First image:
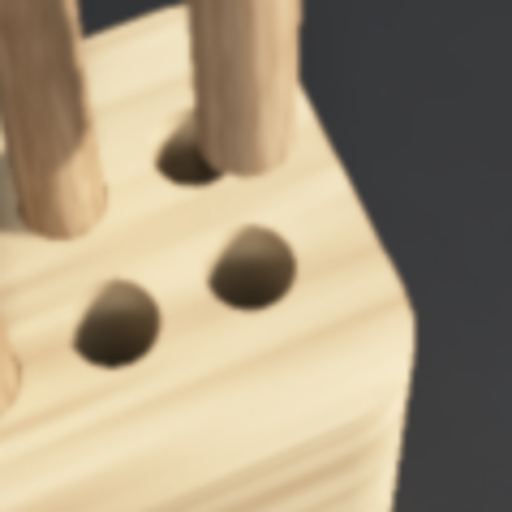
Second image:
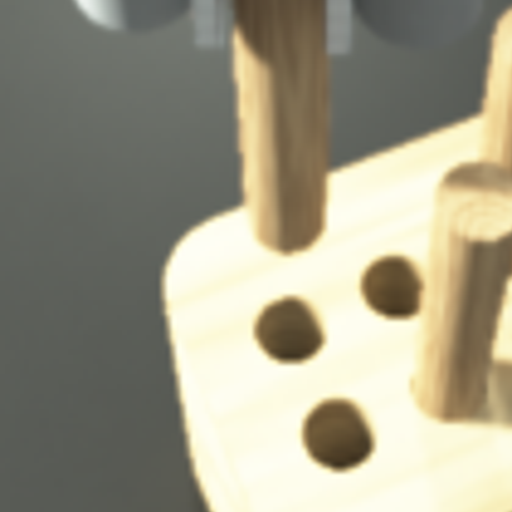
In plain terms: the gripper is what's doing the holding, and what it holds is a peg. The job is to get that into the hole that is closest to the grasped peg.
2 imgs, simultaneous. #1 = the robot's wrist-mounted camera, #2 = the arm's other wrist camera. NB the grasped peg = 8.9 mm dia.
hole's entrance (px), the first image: x=250, y=267
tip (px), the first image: x=246, y=131
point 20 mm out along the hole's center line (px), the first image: x=247, y=175
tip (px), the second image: x=287, y=218
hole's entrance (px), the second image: x=291, y=330
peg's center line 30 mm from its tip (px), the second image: x=283, y=62
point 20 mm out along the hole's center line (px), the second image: x=288, y=254
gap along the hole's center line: 28.3 mm
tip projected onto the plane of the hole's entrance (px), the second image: x=290, y=330
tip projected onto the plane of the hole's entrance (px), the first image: x=250, y=266
